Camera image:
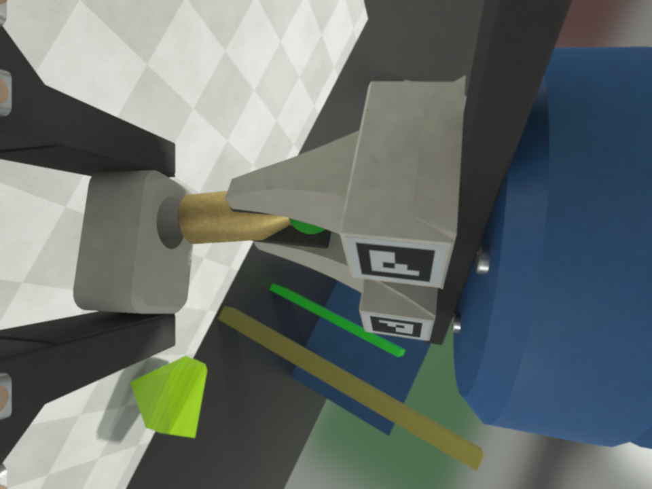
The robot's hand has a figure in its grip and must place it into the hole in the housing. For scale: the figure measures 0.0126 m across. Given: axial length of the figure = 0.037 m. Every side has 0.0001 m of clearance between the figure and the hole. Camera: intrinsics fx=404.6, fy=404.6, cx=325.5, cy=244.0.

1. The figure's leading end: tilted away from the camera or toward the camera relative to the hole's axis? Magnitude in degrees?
Away, 3°
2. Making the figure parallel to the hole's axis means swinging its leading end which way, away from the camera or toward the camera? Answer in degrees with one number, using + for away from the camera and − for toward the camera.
-3
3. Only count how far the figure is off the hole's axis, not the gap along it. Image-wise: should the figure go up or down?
Down
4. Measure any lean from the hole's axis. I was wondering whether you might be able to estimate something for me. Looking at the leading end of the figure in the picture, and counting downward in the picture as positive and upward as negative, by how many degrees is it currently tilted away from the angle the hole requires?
+4°
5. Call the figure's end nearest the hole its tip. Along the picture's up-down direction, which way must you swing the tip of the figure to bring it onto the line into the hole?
Upward
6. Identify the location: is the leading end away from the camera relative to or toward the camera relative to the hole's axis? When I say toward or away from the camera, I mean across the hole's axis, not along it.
Away
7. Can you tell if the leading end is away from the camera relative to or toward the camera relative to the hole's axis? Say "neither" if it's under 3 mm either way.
Away
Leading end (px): [191, 219]
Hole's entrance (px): [172, 222]
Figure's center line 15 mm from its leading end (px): [246, 215]
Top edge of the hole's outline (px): [171, 196]
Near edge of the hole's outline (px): [156, 222]
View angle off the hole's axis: 59°
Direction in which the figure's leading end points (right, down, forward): [-0.97, 0.06, 0.24]
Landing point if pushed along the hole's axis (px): [181, 219]
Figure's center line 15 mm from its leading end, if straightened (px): [247, 219]
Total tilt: 5°
